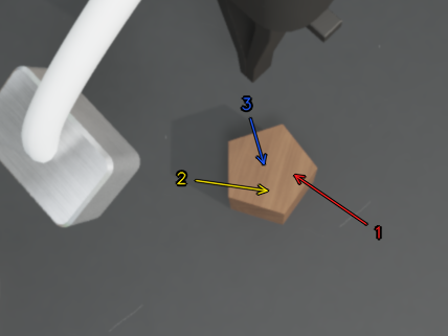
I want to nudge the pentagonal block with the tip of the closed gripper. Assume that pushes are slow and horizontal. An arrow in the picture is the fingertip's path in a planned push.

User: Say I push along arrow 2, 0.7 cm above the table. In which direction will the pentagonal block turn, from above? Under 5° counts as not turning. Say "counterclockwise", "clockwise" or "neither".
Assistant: counterclockwise
